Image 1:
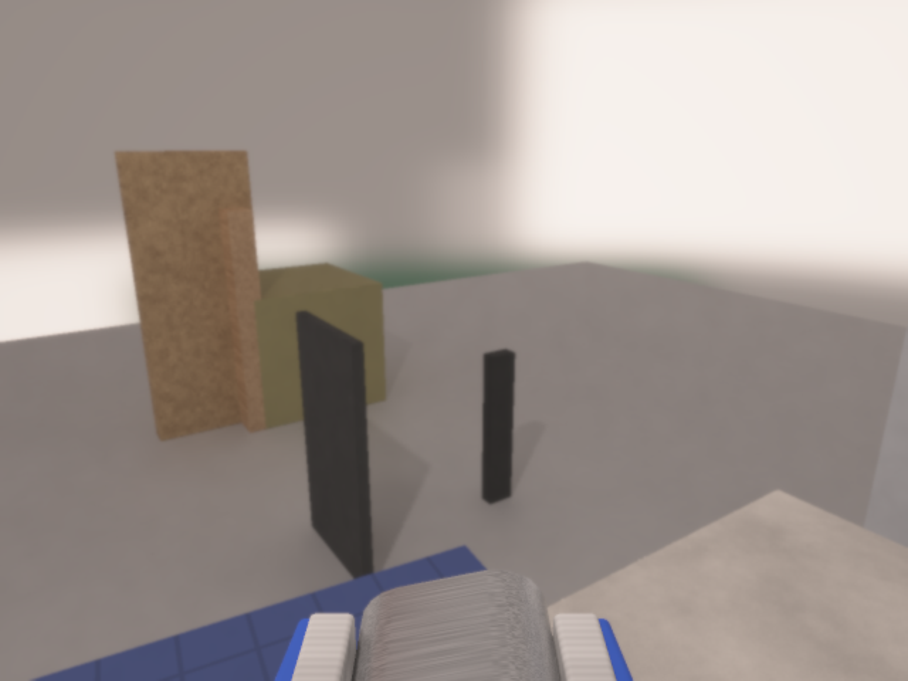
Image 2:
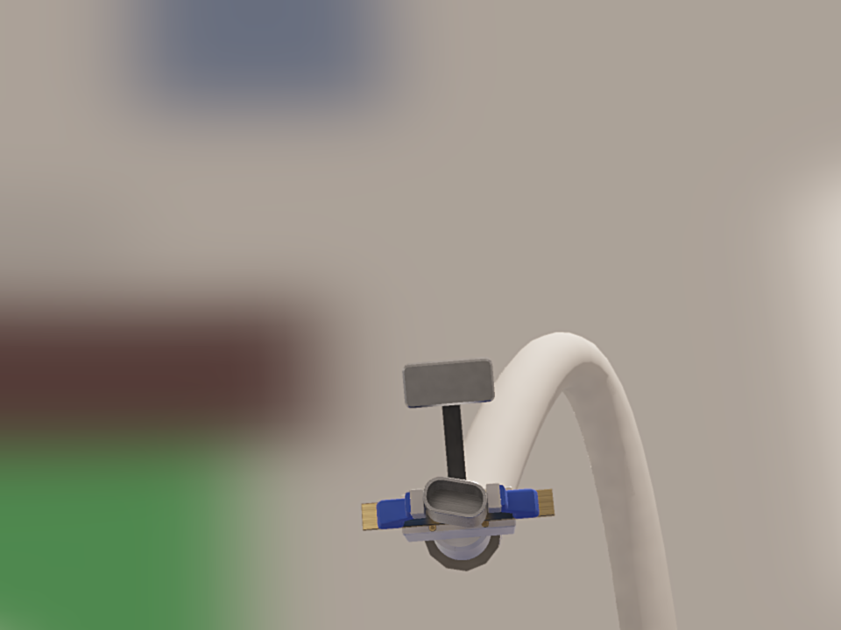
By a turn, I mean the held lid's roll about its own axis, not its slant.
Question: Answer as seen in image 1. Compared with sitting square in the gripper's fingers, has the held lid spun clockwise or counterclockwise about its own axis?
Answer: counterclockwise

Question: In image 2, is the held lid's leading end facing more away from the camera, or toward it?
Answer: toward

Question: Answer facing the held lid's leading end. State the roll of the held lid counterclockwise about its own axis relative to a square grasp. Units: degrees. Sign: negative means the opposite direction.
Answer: -14

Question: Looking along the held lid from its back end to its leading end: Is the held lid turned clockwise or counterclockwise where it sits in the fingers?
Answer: counterclockwise

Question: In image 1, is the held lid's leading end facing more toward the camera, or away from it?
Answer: away
